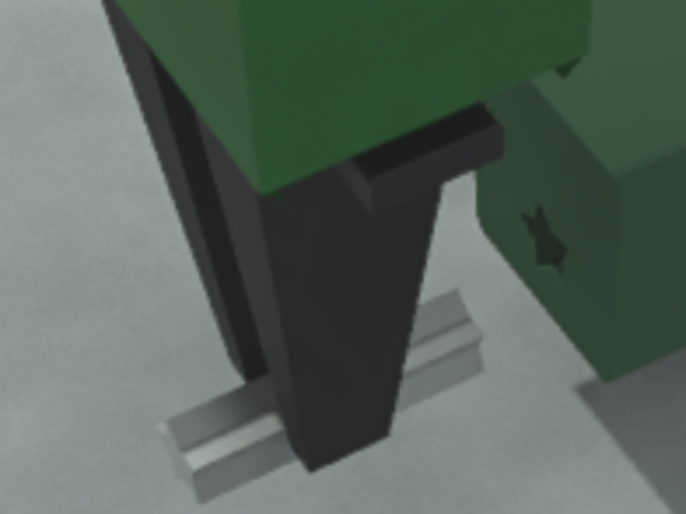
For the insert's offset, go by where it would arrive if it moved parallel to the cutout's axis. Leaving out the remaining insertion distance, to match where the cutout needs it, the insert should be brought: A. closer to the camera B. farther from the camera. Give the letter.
A
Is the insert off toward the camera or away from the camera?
away from the camera
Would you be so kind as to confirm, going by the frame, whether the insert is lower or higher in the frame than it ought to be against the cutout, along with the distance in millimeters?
Lower, 6.6 mm
